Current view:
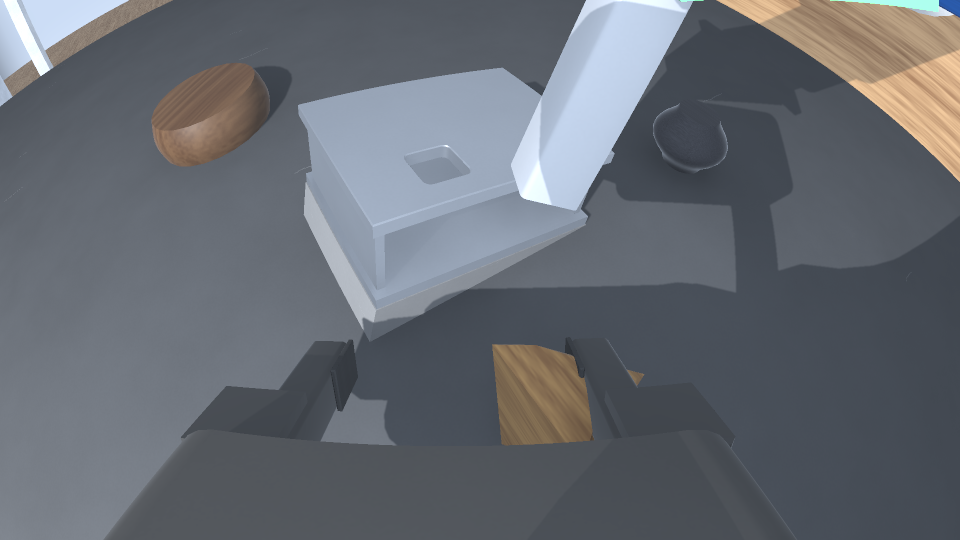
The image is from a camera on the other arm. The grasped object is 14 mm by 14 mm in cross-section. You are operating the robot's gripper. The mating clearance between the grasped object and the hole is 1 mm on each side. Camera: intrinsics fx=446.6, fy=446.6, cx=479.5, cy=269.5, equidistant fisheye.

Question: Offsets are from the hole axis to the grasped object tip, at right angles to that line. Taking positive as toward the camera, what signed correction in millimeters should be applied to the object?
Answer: -28.6 mm

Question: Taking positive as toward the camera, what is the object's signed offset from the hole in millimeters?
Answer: +28.6 mm

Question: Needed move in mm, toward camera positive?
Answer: -28.6 mm

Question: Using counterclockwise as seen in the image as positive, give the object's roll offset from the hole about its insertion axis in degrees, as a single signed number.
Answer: -28

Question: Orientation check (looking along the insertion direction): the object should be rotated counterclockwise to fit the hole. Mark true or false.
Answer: True

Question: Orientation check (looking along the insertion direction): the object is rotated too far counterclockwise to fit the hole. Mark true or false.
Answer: False

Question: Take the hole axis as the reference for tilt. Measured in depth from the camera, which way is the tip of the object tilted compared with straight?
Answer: Toward the camera

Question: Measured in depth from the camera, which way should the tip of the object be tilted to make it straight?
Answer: Away from the camera

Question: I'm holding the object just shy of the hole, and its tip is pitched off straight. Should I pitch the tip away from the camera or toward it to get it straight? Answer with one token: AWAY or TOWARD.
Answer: AWAY

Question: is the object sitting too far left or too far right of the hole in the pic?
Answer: too far right

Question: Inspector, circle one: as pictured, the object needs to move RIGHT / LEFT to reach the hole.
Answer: Left

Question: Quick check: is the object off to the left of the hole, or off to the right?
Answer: It's off to the right.

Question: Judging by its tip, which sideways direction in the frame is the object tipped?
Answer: Left

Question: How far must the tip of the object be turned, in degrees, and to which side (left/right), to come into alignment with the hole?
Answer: 10 degrees, right
